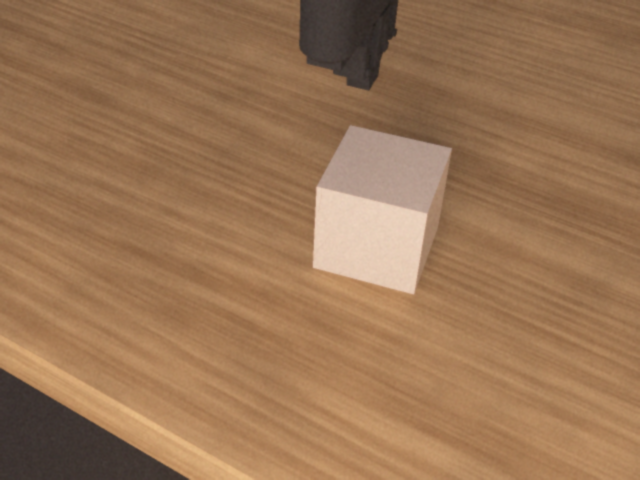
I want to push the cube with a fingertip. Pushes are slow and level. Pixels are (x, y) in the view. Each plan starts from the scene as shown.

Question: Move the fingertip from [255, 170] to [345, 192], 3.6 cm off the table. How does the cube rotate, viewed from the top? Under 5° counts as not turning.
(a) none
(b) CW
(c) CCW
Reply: a

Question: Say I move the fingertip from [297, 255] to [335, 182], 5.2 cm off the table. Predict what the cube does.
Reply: It slides, and turns clockwise by about 25° (seen from above).
